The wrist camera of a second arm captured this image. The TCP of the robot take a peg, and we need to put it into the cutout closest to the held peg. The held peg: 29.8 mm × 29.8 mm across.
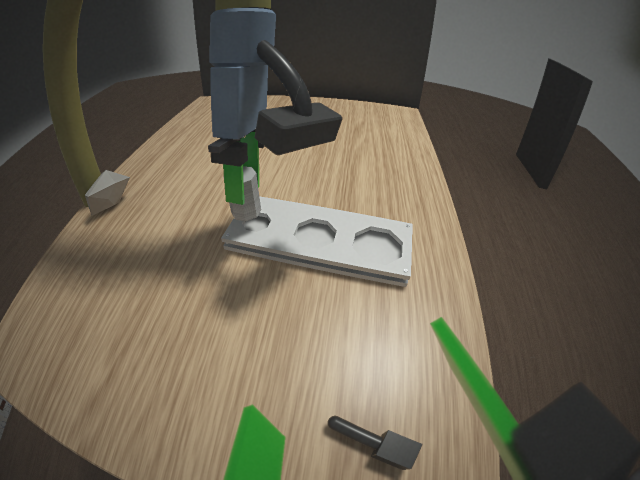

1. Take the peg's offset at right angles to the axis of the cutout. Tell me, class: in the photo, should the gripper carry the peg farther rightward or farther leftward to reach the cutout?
It should carry it farther rightward.
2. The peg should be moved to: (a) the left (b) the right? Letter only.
b
